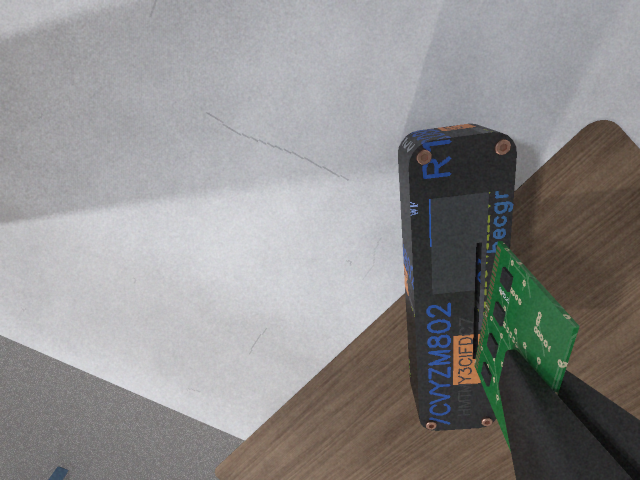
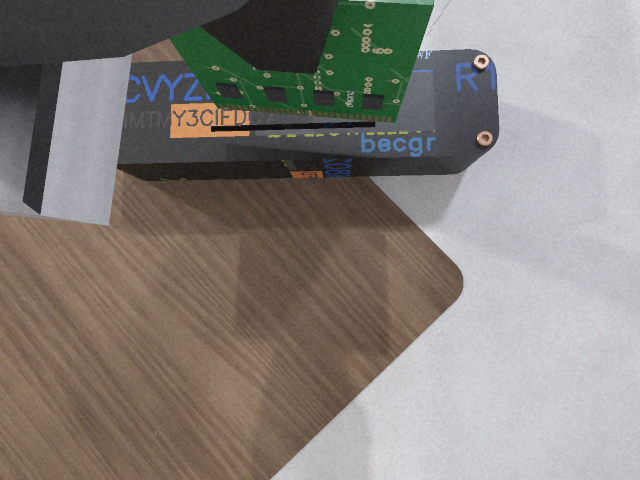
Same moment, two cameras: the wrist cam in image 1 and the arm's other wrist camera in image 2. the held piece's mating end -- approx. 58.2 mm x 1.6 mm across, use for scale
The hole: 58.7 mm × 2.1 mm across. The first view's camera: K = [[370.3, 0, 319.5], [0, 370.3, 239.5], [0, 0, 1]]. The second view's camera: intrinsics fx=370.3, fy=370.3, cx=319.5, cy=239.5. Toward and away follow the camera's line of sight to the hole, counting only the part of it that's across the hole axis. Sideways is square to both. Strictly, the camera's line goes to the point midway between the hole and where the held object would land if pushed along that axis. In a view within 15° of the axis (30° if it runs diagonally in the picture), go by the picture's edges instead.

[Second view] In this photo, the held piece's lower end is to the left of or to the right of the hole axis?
right
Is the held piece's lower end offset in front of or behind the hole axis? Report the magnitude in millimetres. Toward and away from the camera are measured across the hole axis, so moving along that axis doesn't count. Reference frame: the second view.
1.6 mm in front
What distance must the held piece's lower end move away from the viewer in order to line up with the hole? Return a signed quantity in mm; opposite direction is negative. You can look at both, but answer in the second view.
1.6
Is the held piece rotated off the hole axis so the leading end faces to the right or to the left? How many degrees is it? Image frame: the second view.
1° left
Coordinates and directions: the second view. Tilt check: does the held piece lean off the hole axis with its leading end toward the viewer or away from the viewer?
toward
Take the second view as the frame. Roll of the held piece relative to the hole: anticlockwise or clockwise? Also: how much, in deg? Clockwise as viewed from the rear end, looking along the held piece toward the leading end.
7° clockwise
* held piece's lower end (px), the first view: (487, 308)
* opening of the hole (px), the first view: (476, 305)
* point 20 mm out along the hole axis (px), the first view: (495, 334)
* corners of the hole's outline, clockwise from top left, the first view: (476, 243), (481, 243), (477, 357), (472, 358)
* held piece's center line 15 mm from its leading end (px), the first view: (501, 332)
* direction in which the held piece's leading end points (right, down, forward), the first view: [0.08, -0.41, 0.91]
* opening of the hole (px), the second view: (292, 126)
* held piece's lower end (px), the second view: (305, 113)
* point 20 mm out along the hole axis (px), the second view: (283, 101)
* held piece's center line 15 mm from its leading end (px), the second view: (300, 89)
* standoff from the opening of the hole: 10.7 mm
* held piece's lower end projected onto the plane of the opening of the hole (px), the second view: (308, 126)
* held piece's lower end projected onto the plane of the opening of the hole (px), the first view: (477, 293)
